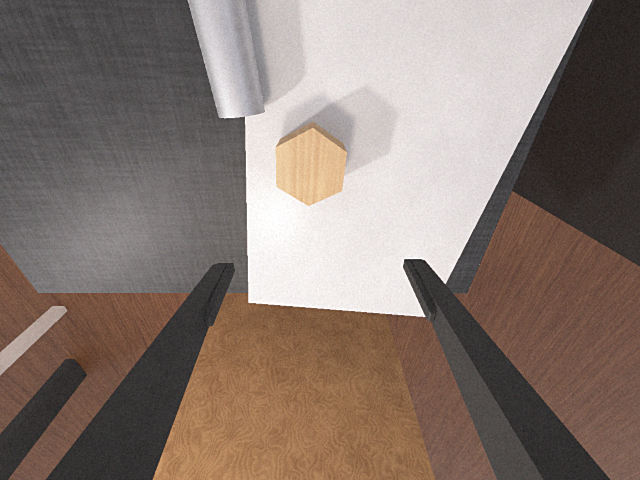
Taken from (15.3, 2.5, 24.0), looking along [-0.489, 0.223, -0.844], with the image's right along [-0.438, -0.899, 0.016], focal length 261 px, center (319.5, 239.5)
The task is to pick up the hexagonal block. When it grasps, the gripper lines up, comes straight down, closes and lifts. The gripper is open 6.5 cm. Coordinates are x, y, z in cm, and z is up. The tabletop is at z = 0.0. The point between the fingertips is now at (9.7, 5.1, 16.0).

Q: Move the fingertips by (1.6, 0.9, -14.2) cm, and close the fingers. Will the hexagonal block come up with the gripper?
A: No

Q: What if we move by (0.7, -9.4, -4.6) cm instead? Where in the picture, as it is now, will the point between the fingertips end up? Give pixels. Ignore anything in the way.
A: (501, 112)

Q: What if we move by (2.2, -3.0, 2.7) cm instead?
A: (394, 223)

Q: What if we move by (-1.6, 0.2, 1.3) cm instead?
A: (334, 318)

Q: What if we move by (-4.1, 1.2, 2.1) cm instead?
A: (337, 380)
